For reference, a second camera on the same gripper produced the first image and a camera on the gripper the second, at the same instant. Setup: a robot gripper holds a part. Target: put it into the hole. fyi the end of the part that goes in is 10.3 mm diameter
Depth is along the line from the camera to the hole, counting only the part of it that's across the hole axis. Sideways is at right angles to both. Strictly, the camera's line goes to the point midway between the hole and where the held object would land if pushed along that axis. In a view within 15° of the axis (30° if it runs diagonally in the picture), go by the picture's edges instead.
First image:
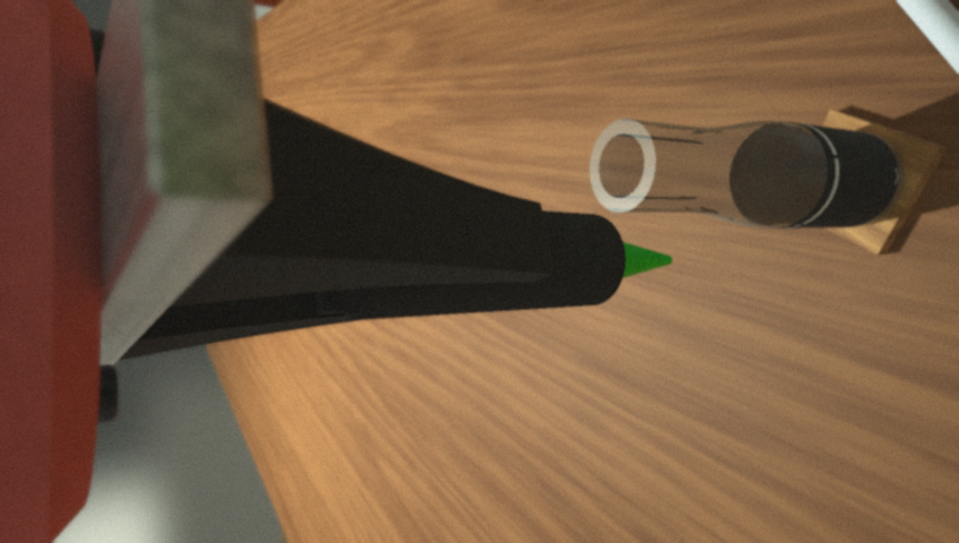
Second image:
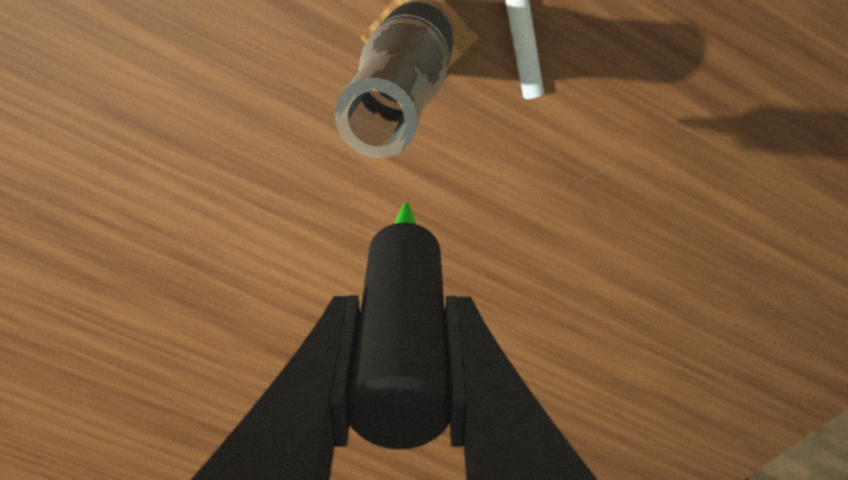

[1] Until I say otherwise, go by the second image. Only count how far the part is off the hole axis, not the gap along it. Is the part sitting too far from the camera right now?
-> Yes
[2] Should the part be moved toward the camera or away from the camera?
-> toward the camera
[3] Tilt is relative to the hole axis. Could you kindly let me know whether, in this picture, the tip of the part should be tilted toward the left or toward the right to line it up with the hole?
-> The tip should be tilted toward the right.
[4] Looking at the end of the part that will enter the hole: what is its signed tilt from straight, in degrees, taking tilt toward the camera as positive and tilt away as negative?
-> -2.5°
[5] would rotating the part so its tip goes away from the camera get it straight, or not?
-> no
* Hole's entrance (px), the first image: [620, 166]
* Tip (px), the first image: [668, 260]
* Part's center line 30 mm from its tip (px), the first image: [571, 259]
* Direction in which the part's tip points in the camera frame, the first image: [0.80, 0.00, 0.60]
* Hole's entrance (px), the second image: [375, 119]
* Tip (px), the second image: [406, 205]
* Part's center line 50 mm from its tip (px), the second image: [402, 319]
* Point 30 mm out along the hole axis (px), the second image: [351, 166]
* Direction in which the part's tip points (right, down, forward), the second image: [-0.01, -0.51, 0.86]
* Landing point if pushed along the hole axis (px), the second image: [406, 205]
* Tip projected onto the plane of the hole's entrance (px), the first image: [669, 259]
